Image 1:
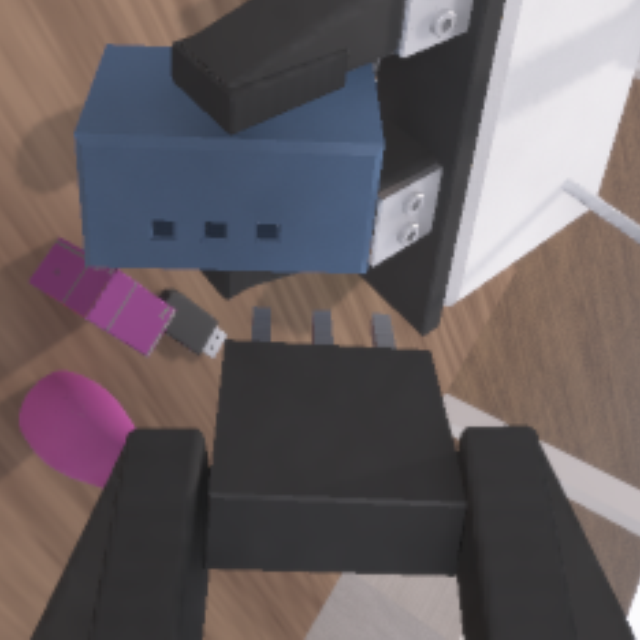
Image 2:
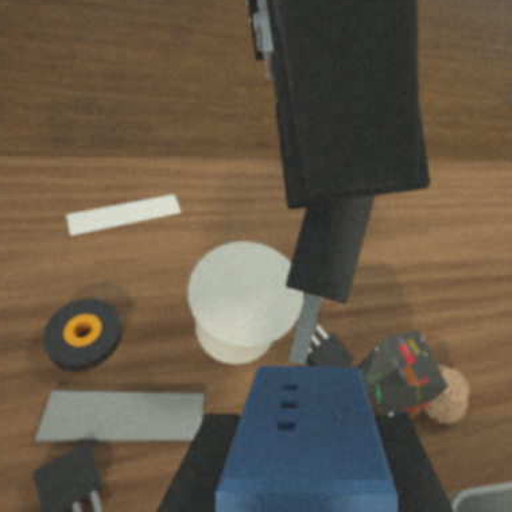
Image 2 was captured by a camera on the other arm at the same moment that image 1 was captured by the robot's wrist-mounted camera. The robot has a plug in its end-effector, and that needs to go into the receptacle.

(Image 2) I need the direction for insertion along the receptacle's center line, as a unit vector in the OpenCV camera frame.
[-0.02, 1.00, -0.03]
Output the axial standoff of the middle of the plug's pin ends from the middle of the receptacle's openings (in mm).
17.6 mm
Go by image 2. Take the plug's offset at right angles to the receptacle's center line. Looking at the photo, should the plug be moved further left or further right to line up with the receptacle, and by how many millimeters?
Further left, 2.0 mm
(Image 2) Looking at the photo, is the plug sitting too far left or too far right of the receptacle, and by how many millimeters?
Too far right, 2.0 mm
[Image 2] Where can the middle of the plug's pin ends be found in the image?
[300, 342]
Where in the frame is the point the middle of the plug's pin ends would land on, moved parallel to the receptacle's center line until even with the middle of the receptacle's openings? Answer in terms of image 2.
[298, 448]
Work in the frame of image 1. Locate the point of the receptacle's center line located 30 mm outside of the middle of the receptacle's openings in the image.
[194, 414]
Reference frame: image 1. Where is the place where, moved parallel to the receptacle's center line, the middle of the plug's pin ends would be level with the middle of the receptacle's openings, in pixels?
[317, 222]
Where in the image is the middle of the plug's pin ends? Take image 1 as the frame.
[321, 318]
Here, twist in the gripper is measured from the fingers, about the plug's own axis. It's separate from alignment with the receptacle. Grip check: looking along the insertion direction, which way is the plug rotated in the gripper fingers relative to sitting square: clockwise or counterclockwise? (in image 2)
Clockwise
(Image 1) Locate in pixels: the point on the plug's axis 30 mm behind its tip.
[333, 509]
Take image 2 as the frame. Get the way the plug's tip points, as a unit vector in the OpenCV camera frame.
[-0.26, 0.97, -0.03]
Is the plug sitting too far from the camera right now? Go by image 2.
No
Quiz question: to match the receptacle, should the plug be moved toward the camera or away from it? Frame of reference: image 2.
Away from it
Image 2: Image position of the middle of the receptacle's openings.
[288, 403]
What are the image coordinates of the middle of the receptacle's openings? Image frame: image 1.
[215, 232]
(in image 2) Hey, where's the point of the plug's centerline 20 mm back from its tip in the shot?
[331, 228]
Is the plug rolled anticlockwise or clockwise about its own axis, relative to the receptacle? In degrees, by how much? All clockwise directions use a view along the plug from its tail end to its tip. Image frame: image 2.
Clockwise, 2.0°
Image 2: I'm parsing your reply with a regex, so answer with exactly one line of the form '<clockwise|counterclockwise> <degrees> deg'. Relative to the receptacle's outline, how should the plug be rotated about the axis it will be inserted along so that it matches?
counterclockwise 2.0 deg
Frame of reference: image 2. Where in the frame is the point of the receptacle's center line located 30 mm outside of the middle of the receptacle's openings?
[291, 256]
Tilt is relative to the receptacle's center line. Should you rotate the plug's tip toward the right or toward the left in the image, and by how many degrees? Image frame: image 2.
Toward the right, 14.1°
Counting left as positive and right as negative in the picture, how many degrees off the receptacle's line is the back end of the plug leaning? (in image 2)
-14.1°
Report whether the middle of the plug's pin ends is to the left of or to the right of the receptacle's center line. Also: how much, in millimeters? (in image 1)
Right, 15.6 mm
